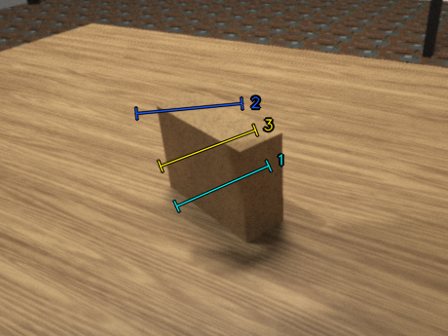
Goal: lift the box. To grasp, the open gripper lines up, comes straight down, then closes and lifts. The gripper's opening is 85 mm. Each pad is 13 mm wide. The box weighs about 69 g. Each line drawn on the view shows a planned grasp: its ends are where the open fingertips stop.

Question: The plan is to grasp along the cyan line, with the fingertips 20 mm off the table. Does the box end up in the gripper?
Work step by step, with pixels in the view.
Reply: Open fingertips: (176, 206) and (268, 165)
Way in: clear.
The fingers overlap it by 54 mm from their tips.
Width at the pads: 36 mm
Once gripped, the pads press on it head-on.
Weight: about 69 g
Center of mass: (219, 162), 6 mm horizontally from the middle of where it's gripped
The pads can hold that.
Answer: Yes
